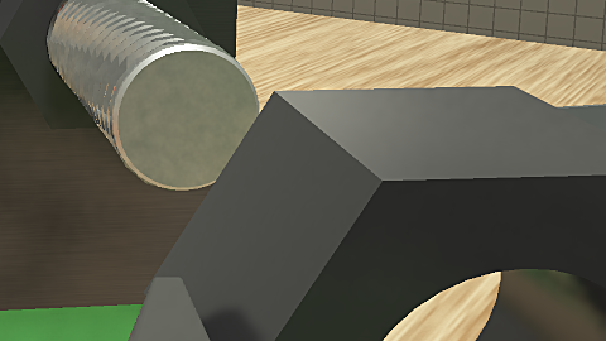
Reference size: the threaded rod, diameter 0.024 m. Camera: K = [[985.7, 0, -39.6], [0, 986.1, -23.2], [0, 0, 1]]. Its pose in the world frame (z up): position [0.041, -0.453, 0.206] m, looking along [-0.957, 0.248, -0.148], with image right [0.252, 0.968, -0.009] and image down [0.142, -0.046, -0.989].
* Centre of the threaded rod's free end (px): (187, 119)
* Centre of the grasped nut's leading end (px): (375, 282)
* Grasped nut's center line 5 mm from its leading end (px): (402, 311)
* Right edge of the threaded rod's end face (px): (257, 117)
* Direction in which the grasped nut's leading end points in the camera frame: [-0.06, -0.20, 0.98]
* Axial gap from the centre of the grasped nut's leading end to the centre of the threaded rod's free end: 58 mm

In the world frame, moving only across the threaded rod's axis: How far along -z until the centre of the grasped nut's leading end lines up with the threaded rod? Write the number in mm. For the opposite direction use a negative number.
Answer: 2

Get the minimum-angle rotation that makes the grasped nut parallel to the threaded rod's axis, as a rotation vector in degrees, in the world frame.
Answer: [-1, -3, 1]

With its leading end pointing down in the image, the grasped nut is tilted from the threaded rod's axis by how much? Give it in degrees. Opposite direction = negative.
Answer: -3

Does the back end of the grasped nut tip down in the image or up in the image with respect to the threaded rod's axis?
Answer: Down

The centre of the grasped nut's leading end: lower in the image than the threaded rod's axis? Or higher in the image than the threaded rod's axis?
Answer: Higher

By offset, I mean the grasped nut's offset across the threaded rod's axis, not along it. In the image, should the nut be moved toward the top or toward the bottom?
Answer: Bottom

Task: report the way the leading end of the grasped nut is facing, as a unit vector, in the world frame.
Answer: [-0.98, 0.19, 0.05]
